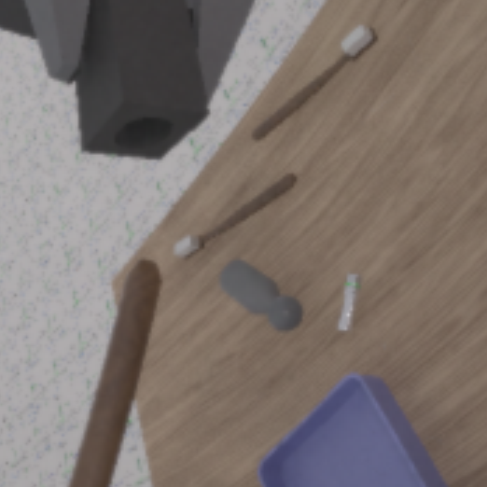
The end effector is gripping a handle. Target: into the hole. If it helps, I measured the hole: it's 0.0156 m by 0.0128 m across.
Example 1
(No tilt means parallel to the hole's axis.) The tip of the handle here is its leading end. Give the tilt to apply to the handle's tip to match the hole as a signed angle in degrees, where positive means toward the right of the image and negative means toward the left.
-17°
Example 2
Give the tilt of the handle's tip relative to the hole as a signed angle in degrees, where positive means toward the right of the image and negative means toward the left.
+17°
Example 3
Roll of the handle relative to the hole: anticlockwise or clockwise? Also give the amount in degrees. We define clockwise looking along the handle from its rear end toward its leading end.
Hard to tell from this view: probably between 7° anticlockwise and 35° anticlockwise. I'd look again from closer, or from another side.
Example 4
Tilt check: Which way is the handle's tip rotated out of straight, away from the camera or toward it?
The tip is rotated 8° away from the camera.
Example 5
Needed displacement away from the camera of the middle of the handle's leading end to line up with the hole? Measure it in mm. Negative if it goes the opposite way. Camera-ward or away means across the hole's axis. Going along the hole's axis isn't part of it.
-5.1
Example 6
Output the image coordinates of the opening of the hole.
(143, 133)
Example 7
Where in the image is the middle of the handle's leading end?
(146, 265)
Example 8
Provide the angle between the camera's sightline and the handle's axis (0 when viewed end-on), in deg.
67°
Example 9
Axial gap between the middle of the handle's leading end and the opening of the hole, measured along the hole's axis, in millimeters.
30.4 mm
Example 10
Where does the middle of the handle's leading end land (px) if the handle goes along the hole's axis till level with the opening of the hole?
(133, 144)
